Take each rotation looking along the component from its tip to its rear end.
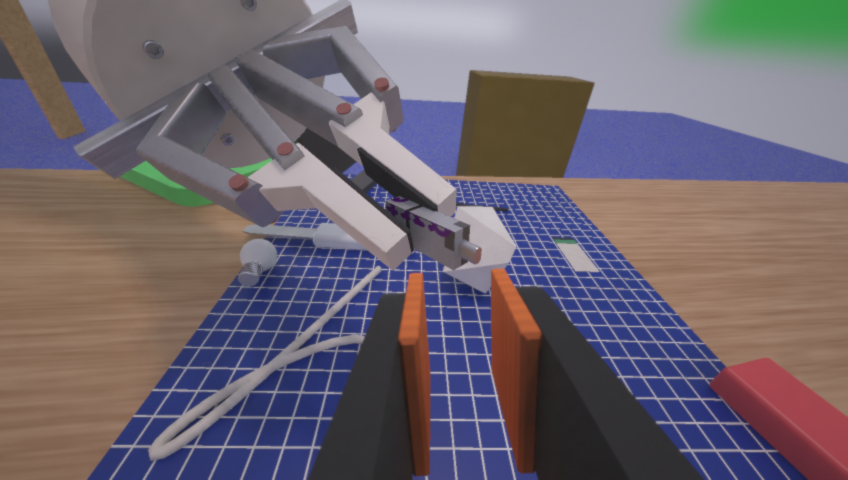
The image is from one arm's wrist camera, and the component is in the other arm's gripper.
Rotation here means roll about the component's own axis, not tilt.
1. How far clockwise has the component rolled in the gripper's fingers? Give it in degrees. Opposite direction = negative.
25
